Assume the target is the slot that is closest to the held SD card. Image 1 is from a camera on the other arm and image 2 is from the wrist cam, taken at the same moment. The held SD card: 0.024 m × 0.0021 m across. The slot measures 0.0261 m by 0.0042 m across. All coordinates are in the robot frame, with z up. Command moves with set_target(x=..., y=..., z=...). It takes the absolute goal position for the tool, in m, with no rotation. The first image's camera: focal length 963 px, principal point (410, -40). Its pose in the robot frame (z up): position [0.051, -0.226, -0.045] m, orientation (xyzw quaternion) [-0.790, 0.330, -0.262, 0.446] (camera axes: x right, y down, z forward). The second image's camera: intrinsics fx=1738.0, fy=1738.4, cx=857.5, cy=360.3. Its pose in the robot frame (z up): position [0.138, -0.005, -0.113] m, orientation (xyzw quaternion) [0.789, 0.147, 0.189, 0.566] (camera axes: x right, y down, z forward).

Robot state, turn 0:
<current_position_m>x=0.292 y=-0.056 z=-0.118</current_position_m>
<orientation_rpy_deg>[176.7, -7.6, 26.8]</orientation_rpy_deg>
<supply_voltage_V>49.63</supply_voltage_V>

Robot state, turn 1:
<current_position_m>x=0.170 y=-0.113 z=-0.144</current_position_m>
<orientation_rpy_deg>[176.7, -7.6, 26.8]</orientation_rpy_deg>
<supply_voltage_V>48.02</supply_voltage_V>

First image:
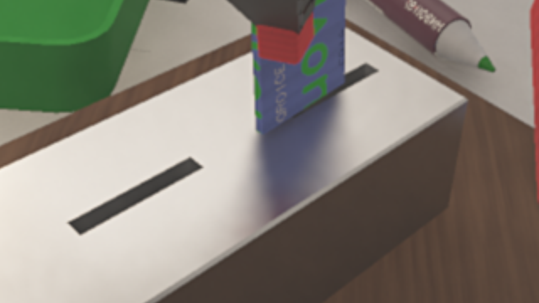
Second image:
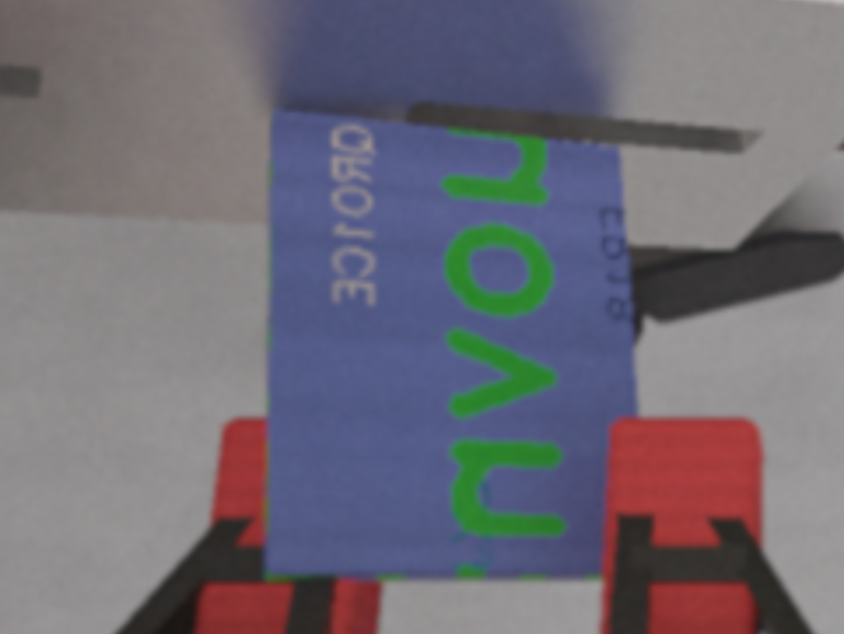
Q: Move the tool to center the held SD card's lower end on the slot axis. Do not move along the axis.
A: set_target(x=0.180, y=-0.112, z=-0.144)
